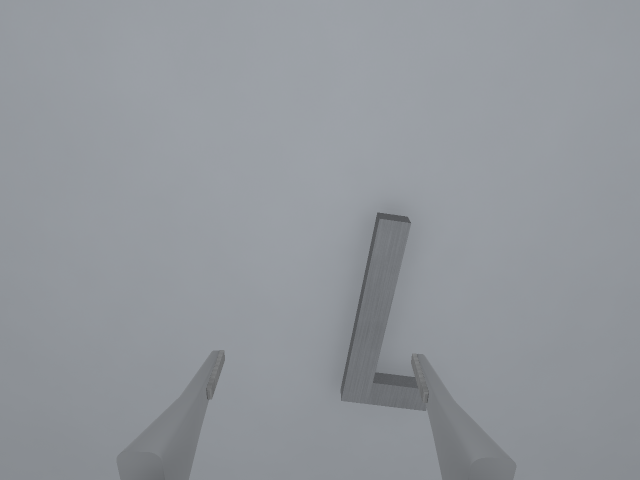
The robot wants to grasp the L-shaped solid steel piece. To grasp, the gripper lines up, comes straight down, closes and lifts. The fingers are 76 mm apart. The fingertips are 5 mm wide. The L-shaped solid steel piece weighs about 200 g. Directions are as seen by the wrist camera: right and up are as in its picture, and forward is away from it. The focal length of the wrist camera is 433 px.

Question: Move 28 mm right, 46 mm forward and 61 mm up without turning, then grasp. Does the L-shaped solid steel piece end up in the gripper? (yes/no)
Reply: no
